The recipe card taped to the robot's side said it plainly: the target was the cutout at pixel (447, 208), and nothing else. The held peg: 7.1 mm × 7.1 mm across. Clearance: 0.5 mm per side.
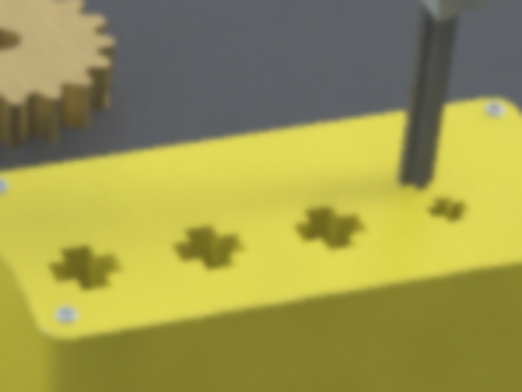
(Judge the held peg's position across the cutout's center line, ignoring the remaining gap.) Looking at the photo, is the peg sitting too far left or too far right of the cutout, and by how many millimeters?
Too far left, 7.3 mm
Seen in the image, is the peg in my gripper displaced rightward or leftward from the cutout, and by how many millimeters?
Leftward, 7.3 mm
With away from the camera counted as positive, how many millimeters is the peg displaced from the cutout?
6.7 mm
